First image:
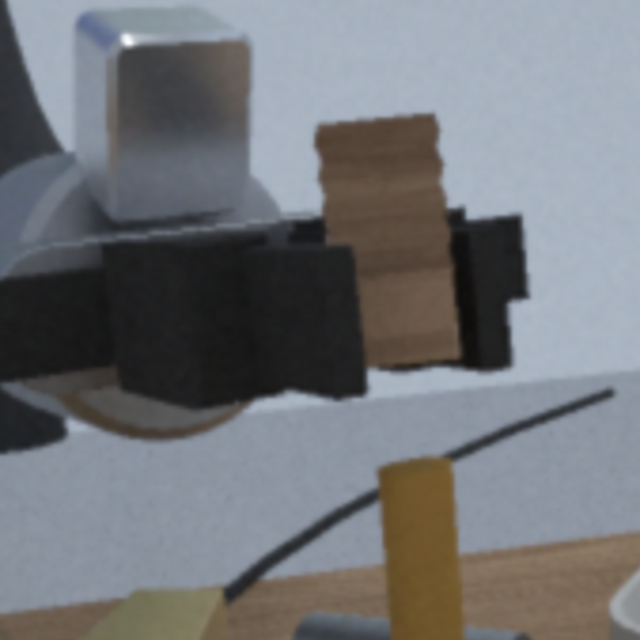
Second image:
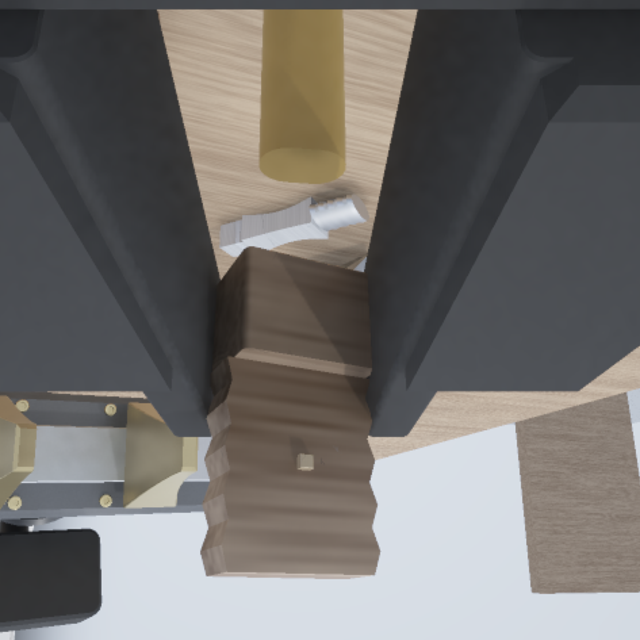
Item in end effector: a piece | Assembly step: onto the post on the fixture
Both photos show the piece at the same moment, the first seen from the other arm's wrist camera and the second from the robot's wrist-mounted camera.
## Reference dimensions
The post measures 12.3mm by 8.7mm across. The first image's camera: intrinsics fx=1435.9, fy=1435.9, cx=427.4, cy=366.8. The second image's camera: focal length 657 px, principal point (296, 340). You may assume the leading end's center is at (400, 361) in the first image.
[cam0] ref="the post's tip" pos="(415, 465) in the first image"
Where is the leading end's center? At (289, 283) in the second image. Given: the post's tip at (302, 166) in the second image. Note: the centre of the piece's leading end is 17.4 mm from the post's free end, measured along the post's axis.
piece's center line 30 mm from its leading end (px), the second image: (290, 510)
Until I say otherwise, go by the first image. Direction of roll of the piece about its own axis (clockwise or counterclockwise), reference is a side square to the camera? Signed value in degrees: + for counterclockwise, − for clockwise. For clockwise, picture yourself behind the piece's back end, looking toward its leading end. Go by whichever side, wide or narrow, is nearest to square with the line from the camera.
3
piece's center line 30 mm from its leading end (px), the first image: (379, 167)
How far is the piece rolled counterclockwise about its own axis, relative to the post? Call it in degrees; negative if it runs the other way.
-19
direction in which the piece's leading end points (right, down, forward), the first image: [0.10, 0.99, 0.11]
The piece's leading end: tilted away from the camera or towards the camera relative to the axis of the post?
towards
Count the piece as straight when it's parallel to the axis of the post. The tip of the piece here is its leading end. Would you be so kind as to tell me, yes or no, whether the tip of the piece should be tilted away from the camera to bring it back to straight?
Yes
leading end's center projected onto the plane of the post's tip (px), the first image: (408, 469)
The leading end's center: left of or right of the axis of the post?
left
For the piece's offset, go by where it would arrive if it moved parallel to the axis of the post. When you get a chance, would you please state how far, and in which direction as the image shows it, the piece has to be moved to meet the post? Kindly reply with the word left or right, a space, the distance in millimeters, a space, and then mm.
right 1 mm
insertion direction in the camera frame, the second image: [0.01, -0.95, 0.31]
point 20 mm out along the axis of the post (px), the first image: (405, 342)
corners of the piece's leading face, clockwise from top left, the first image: (342, 363), (451, 350), (461, 358), (345, 372)
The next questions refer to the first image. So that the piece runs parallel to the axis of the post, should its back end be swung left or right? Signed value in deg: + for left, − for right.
-2
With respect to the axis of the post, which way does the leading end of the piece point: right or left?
right
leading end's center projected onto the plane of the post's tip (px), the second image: (290, 170)
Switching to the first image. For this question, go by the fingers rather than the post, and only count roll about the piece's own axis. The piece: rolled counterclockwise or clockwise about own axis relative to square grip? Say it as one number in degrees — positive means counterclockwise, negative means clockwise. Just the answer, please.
-25
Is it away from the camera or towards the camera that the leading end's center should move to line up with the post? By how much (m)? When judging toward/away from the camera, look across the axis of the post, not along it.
away, 0.002 m
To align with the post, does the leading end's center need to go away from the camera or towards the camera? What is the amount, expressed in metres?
away, 0.002 m
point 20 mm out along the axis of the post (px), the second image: (301, 298)
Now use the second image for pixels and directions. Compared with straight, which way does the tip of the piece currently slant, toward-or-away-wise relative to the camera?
Away from the camera
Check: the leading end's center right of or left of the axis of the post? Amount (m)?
left, 0.002 m
